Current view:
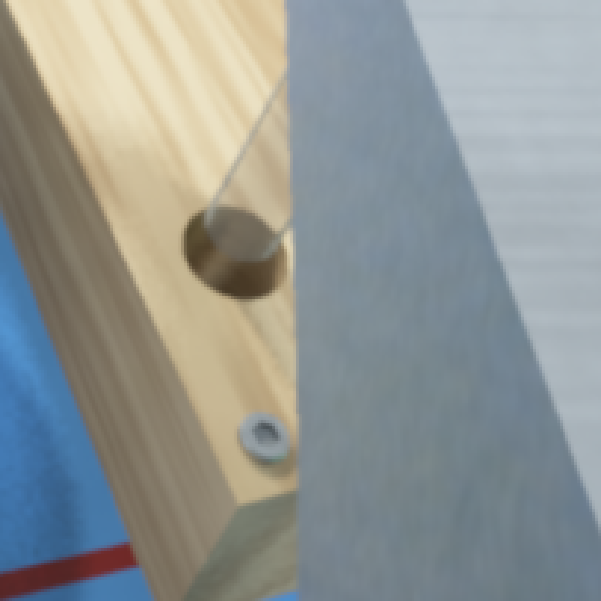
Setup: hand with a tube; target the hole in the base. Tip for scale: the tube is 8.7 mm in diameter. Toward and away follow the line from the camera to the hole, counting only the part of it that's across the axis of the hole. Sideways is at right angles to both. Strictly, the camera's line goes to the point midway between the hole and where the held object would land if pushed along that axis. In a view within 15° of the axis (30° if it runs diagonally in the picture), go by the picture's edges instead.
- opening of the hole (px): (234, 251)
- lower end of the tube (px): (241, 228)
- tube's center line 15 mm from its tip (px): (274, 176)
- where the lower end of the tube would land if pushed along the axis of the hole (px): (233, 246)
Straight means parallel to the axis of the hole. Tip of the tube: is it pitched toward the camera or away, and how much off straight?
Away, 9°
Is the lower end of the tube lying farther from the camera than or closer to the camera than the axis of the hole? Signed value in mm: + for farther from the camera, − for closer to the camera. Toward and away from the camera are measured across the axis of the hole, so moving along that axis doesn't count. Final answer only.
0.6
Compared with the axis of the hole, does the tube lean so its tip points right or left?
left
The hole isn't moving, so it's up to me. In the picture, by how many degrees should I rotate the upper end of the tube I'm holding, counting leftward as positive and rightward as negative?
4°
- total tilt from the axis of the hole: 10°
